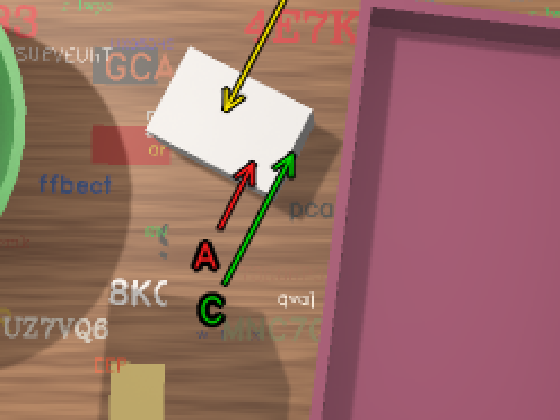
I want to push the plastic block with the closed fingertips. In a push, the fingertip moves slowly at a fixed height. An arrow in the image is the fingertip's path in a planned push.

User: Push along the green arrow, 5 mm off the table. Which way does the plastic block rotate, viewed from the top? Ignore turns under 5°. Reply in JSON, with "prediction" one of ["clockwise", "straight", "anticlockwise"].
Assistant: {"prediction": "anticlockwise"}
